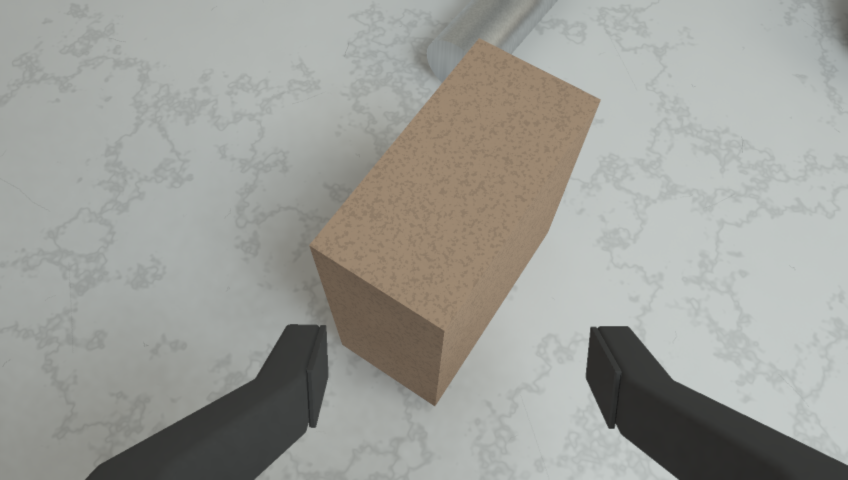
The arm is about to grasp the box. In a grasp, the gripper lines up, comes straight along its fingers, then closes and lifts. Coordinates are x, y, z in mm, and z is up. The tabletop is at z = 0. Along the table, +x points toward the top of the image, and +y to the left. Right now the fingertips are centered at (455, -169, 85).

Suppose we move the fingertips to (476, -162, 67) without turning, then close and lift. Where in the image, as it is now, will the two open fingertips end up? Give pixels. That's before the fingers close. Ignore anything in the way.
(312, 297) and (537, 298)

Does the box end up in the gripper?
No.
